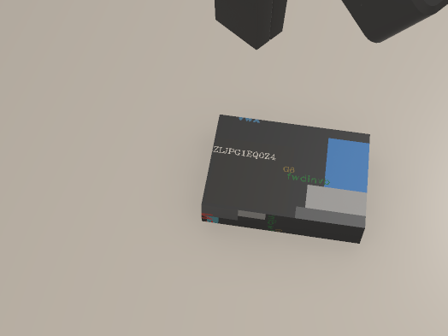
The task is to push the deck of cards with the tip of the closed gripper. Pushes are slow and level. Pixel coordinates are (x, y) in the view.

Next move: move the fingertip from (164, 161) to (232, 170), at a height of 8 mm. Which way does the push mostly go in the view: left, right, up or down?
right

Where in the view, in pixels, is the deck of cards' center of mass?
(287, 176)

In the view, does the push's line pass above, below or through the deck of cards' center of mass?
Through it

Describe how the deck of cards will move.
It slides along with almost no turn.
